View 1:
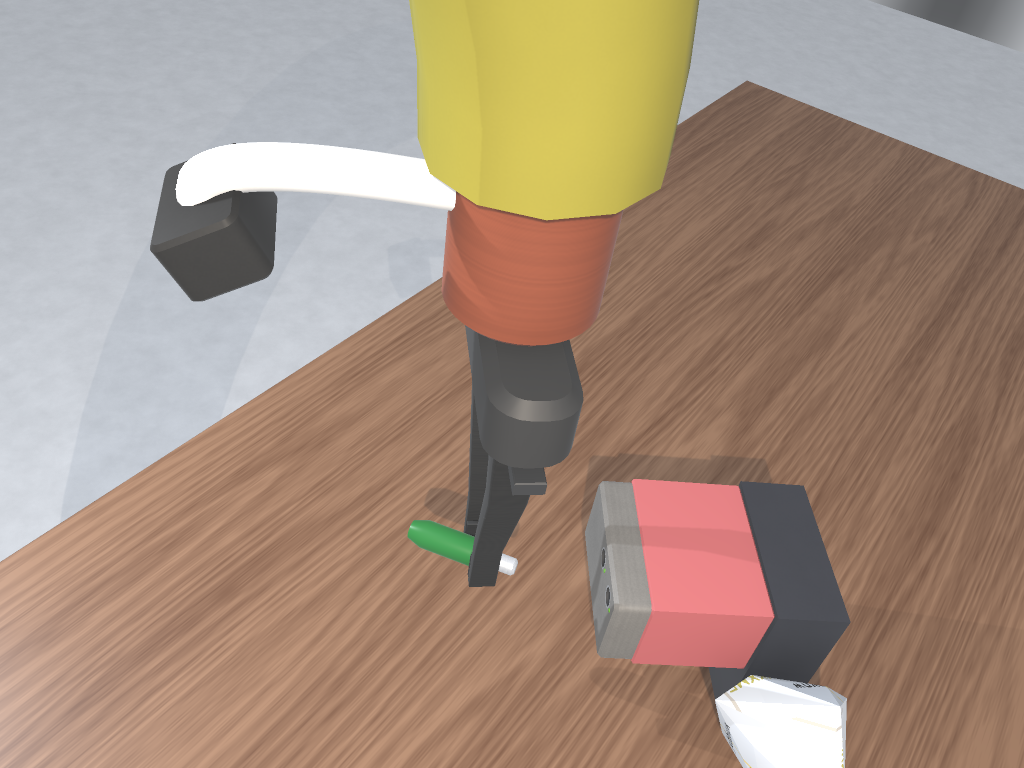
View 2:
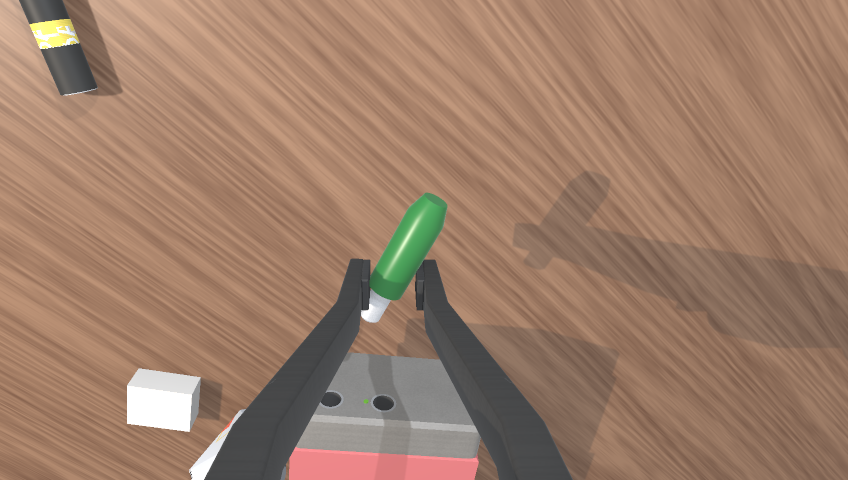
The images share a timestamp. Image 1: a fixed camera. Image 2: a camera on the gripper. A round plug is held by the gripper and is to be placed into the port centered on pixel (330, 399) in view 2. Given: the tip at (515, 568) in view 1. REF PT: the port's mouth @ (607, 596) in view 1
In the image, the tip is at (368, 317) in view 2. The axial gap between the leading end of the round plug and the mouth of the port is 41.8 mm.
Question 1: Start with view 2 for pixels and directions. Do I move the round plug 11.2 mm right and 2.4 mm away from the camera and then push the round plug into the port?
No. That move goes the wrong way. Swing the round plug's rear end 20.2° left, pivoting on its tip. Move the round plug 11.2 mm left and 2.4 mm away from the camera. Then guide it straight in.
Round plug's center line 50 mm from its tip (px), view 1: (414, 529)
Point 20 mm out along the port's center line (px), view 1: (564, 594)
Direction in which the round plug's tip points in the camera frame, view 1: [0.94, 0.32, -0.14]
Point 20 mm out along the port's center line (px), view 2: (333, 359)
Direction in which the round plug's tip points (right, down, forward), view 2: [-0.47, 0.80, 0.37]
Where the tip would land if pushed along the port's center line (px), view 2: (358, 405)
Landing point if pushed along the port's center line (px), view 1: (606, 573)
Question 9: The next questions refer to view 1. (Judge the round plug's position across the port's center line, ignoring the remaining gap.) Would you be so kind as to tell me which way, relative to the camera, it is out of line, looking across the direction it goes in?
Away from the camera
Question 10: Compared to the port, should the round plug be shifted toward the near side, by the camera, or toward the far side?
Toward the near side, 4.7 mm.
